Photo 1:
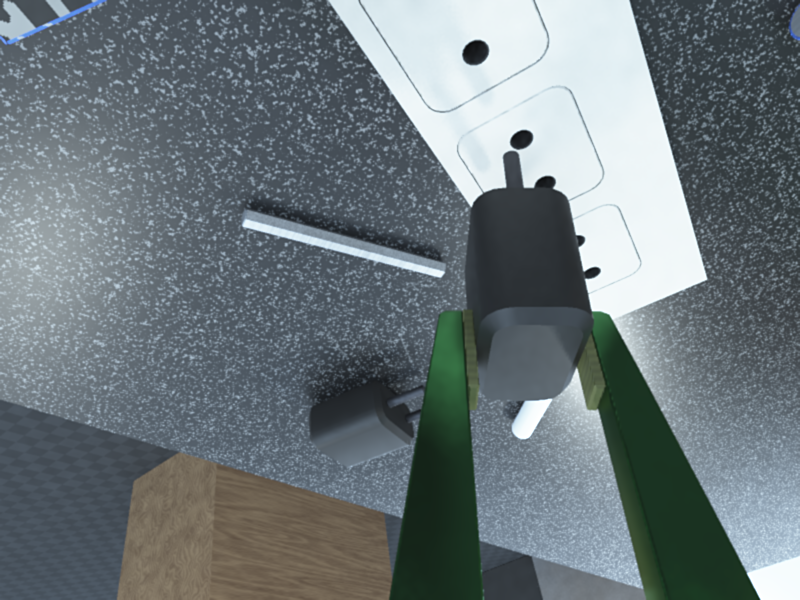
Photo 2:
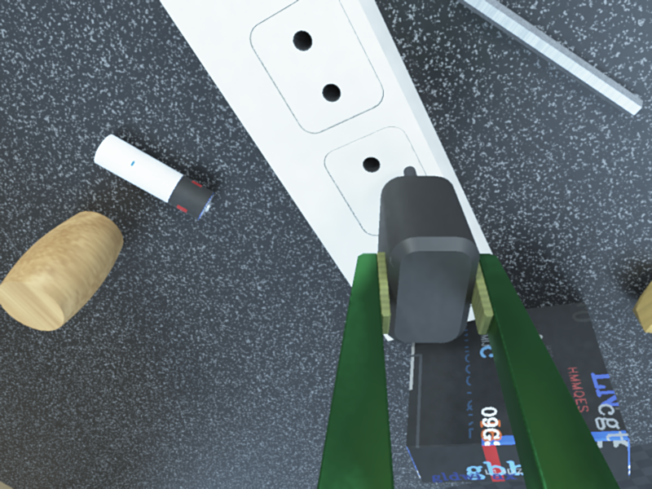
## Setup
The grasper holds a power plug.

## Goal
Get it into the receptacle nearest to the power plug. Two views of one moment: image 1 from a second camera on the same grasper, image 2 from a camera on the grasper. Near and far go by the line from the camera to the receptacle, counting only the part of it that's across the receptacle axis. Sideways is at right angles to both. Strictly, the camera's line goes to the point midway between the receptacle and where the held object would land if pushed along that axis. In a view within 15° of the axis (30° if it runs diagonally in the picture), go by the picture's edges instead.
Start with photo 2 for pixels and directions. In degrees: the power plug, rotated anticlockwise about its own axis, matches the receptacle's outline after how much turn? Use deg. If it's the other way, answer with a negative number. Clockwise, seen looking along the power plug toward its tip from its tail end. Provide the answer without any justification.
+29

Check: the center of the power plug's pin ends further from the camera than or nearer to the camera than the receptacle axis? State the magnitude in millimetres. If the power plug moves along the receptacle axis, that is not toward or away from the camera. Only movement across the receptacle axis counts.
1.2 mm nearer

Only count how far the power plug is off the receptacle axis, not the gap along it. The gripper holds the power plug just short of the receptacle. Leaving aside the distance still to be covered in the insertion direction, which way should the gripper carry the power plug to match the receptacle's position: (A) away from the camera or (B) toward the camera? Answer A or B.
A

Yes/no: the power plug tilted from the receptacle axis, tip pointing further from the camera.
Yes

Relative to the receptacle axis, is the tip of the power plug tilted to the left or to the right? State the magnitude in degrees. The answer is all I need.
9° left
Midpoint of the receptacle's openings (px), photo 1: [533, 162]
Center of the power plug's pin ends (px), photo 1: [506, 182]
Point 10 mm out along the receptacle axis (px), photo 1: [544, 186]
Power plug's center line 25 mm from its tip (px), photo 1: [515, 252]
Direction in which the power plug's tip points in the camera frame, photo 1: [0.00, -0.80, 0.60]
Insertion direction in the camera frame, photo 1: [-0.15, -0.76, 0.64]
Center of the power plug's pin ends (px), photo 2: [407, 194]
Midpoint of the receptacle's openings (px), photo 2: [382, 185]
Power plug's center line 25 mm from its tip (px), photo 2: [415, 232]
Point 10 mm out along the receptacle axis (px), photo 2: [380, 199]
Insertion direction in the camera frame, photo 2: [0.16, -0.59, 0.79]
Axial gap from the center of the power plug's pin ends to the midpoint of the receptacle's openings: 6.3 mm
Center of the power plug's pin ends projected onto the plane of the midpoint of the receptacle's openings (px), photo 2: [408, 185]
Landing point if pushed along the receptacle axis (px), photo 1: [500, 168]

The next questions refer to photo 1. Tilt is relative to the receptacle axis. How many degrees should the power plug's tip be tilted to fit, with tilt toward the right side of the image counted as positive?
-9°

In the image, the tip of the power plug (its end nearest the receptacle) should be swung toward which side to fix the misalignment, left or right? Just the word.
left
